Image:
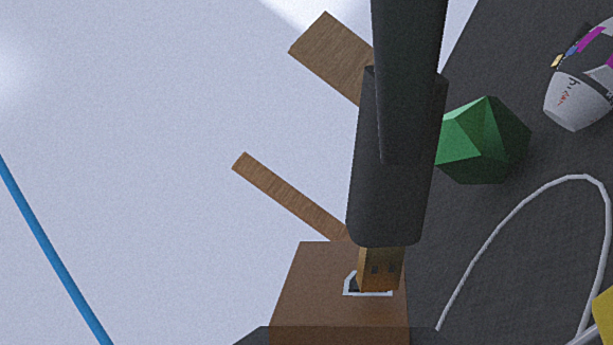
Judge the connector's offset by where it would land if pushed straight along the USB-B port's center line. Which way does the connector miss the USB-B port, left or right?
right
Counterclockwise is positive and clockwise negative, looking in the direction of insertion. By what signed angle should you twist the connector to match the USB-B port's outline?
-17°
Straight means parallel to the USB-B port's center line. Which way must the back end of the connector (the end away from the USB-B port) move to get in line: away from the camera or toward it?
Away from the camera
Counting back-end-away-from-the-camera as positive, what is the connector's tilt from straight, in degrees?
-8 degrees
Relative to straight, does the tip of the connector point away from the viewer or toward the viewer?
away
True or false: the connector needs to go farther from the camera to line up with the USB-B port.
True
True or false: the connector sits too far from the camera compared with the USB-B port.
False
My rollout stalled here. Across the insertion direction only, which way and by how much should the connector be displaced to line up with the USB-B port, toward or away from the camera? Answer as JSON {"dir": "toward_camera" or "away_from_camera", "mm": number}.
{"dir": "away_from_camera", "mm": 4}
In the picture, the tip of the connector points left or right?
left
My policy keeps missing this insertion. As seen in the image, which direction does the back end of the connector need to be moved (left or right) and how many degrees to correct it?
Left, 8 degrees
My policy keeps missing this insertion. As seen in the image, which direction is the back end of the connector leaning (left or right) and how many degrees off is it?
Right, 8 degrees
